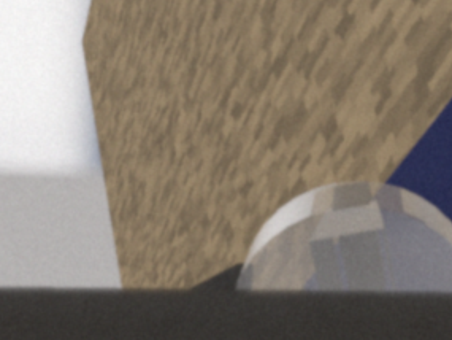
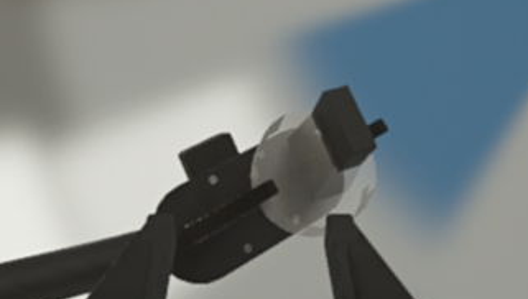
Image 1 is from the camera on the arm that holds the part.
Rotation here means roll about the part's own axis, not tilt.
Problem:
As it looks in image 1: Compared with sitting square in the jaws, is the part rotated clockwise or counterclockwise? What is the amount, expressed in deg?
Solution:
11 degrees counterclockwise
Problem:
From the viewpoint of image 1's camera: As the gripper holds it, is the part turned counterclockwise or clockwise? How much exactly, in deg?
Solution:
11 degrees counterclockwise
